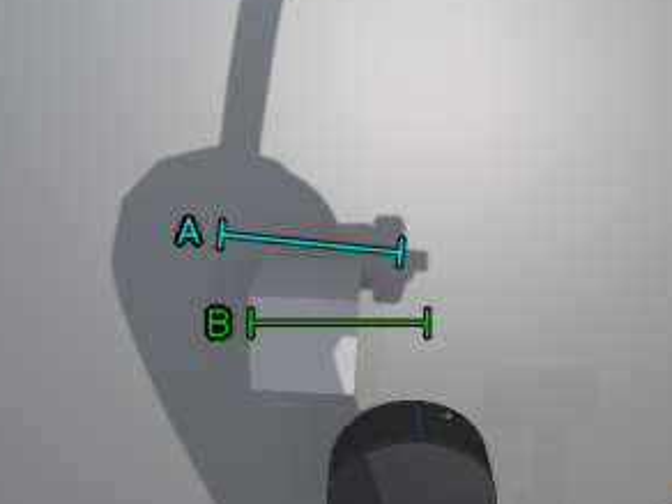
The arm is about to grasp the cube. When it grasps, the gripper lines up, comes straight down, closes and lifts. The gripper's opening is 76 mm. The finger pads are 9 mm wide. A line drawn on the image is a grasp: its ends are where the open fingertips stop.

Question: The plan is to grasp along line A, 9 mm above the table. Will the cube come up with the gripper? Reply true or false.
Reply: false
